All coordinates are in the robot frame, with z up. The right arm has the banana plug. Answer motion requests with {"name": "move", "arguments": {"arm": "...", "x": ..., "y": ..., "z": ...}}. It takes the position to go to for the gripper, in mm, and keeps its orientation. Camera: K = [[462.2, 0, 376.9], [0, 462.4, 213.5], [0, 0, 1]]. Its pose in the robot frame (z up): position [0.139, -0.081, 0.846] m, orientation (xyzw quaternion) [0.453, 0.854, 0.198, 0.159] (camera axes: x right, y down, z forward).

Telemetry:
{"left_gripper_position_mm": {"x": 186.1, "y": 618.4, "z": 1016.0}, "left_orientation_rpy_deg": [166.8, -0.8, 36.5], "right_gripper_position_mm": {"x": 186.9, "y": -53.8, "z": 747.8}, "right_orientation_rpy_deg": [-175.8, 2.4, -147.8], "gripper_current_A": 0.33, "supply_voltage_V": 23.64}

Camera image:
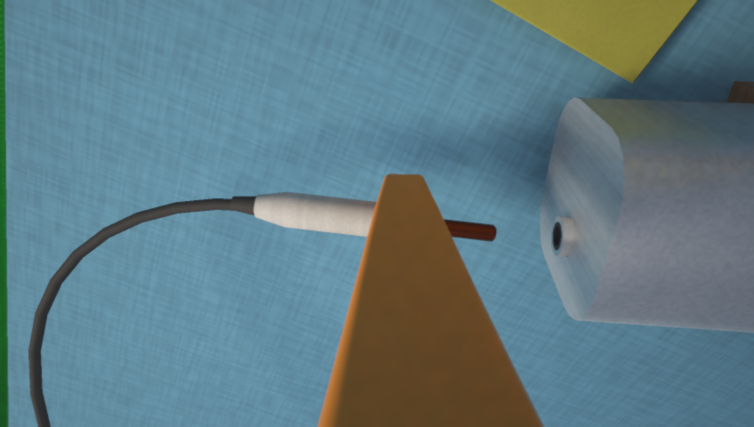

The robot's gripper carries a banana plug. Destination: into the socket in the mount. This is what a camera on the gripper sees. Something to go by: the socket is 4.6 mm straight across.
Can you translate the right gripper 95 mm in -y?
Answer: {"name": "move", "arguments": {"arm": "right", "x": 186.9, "y": -148.8, "z": 747.8}}

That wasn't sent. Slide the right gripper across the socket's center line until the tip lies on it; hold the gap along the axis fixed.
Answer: {"name": "move", "arguments": {"arm": "right", "x": 186.4, "y": -54.1, "z": 748.3}}
